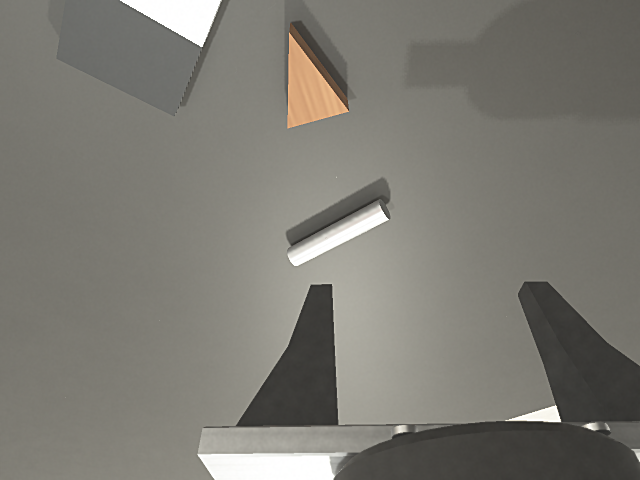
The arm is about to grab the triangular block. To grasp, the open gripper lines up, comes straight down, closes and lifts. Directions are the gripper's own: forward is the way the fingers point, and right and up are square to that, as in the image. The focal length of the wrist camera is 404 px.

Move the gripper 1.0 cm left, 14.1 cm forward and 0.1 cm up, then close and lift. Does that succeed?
No.
